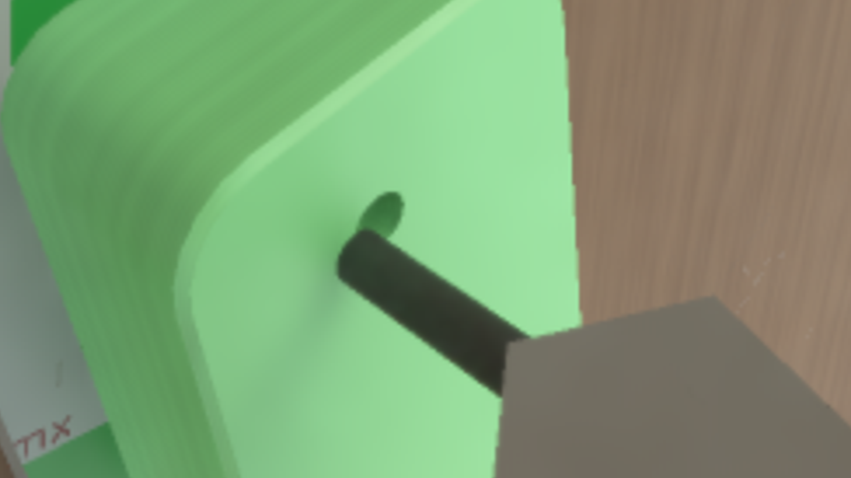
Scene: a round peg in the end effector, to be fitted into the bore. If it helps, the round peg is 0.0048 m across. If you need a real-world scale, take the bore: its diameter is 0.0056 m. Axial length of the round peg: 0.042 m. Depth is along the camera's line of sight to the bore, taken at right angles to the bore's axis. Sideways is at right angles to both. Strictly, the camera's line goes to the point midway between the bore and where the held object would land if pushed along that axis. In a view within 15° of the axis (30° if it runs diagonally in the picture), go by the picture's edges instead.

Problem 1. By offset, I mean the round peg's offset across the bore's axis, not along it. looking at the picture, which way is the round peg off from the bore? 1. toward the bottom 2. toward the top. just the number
1
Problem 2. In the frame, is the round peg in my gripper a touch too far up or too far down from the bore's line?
down
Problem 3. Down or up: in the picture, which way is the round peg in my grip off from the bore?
down
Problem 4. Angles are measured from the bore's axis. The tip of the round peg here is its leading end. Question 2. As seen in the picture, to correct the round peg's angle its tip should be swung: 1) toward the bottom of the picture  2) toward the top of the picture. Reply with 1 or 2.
2
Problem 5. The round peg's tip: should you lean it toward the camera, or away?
toward
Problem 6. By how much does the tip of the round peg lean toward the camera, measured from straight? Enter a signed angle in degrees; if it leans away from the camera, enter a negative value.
-3.8°
